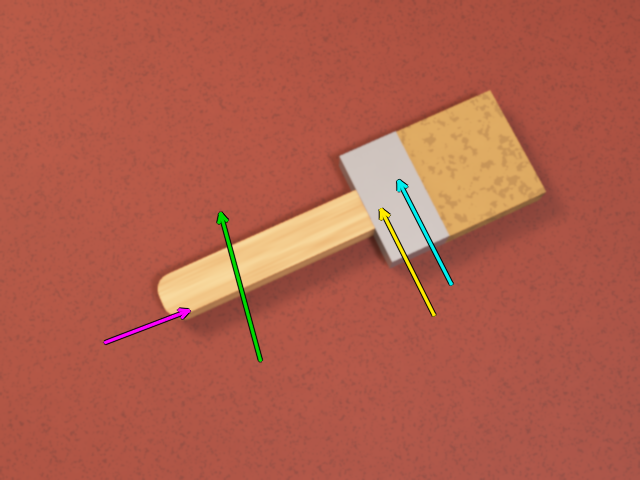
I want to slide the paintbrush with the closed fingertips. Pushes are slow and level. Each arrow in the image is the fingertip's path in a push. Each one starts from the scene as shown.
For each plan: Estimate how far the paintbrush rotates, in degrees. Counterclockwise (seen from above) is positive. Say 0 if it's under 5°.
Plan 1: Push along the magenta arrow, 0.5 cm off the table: 0
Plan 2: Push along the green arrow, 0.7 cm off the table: -30
